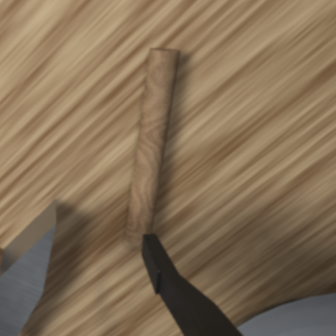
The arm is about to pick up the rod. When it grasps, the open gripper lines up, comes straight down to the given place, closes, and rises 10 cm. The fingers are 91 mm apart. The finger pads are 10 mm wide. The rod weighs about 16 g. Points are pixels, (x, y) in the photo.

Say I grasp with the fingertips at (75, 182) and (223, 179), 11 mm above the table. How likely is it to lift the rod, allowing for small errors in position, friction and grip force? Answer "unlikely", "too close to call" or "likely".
too close to call
